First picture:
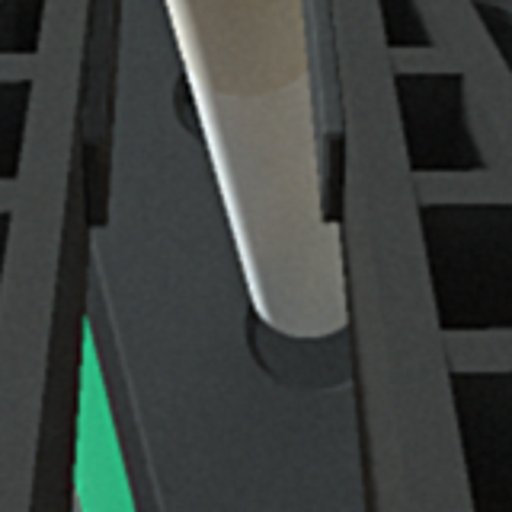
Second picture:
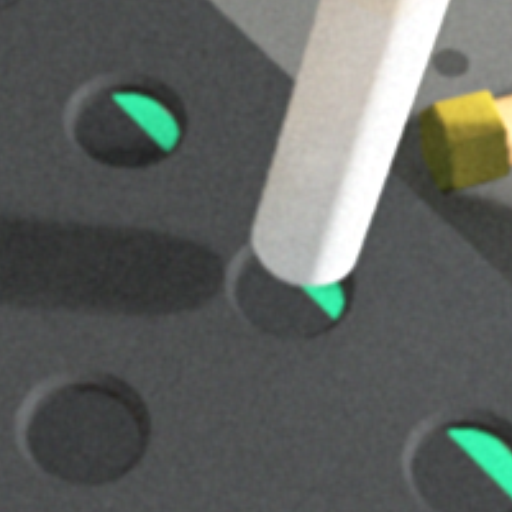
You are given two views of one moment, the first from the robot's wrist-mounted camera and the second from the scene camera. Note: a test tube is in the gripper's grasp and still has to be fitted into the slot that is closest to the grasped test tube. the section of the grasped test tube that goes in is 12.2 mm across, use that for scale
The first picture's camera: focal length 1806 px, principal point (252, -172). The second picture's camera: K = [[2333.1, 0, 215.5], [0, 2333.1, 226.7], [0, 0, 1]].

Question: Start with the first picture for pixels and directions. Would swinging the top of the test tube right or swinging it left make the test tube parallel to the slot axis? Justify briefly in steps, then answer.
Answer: Bottom at (311, 288)
30 mm back along its center line: (274, 131)
If it were straight, that would be at (321, 126)
The difference has a component of 46.4 px left
At about 10.87 px/mm, that's 46.4 / 10.87 = 4.3 mm
Its top leans asin(4.3 / 30) = 8° that way, so its bottom points right
So: right
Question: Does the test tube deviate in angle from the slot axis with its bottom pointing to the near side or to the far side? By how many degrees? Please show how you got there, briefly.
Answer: Bottom at (311, 288)
30 mm back along its center line: (274, 131)
If it were straight, that would be at (321, 126)
The difference has a component of 6.9 px to the near side
At about 9.09 px/mm, that's 6.9 / 9.09 = 0.8 mm
Its top leans asin(0.8 / 30) = 2° that way, so its bottom points to the far side
So: 2° to the far side
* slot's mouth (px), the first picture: (316, 326)
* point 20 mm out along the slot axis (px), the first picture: (322, 229)
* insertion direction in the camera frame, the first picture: [-0.01, 0.69, 0.73]
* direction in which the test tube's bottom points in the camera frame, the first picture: [0.14, 0.67, 0.73]
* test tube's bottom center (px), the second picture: (302, 247)
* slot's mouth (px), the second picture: (289, 284)
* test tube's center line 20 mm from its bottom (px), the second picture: (338, 135)
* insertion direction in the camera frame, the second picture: [-0.05, 0.57, 0.82]
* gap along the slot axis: 7.8 mm
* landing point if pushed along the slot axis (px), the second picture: (297, 284)
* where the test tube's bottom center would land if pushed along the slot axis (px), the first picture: (308, 324)
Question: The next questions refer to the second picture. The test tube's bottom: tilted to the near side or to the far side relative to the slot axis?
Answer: near side
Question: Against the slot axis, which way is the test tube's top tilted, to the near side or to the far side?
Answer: far side
